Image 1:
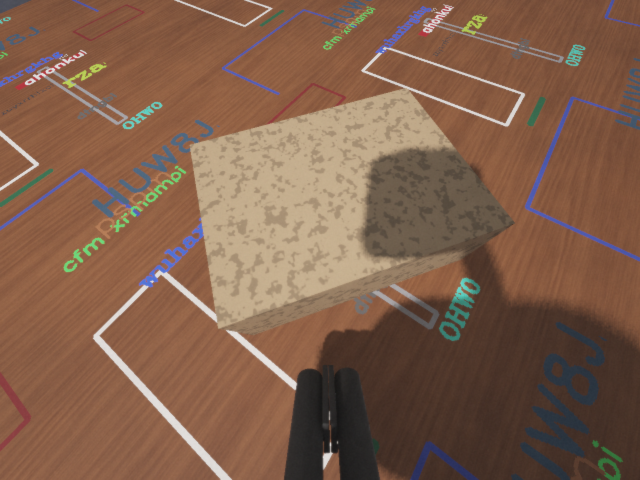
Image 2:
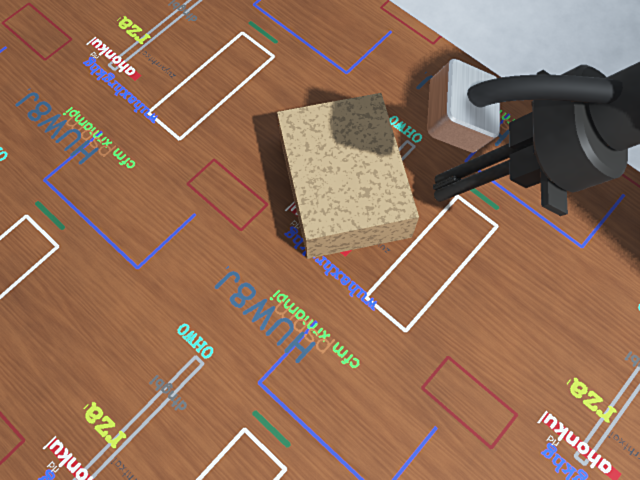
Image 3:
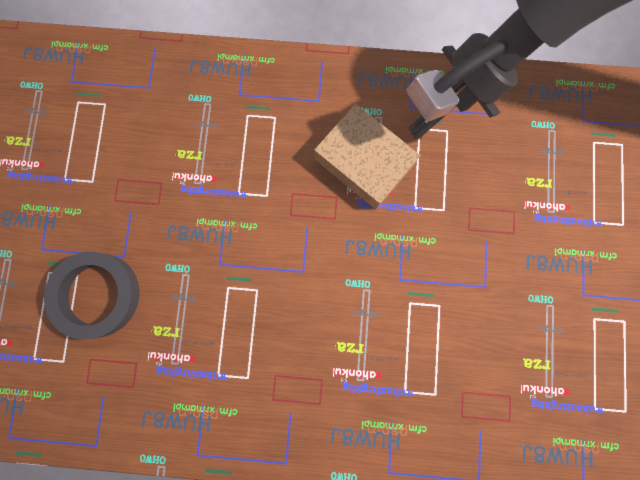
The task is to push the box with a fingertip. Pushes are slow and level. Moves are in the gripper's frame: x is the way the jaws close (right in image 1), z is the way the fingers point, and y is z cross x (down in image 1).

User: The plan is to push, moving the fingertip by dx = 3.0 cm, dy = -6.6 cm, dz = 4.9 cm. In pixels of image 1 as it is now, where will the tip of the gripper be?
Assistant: (381, 184)

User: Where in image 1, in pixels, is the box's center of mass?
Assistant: (333, 205)

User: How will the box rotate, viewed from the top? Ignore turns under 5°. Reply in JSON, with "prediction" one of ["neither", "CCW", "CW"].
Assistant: {"prediction": "CCW"}

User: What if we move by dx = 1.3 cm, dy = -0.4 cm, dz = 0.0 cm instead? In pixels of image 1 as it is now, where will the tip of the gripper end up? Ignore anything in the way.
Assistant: (365, 365)

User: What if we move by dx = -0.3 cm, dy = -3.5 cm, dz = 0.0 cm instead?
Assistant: (315, 282)

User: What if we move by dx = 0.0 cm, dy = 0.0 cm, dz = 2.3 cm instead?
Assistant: (326, 336)

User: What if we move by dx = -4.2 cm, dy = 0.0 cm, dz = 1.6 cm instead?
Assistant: (227, 349)

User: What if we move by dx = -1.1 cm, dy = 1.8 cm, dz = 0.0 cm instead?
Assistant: (300, 419)

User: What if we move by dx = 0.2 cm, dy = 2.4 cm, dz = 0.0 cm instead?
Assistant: (334, 430)

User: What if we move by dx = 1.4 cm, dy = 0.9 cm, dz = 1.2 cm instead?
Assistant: (361, 372)

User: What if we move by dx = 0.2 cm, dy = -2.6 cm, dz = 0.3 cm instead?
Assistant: (333, 302)
